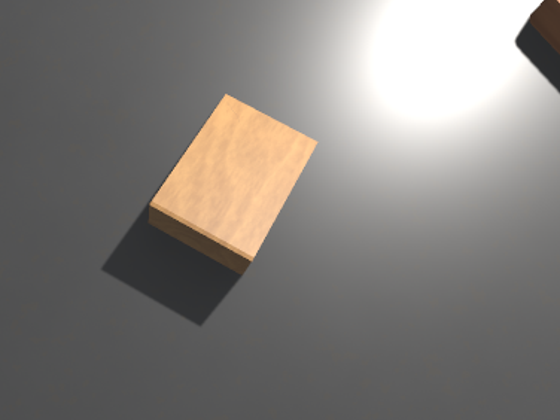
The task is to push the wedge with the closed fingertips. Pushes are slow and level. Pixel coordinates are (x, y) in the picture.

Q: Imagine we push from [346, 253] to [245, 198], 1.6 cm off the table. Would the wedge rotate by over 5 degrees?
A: No
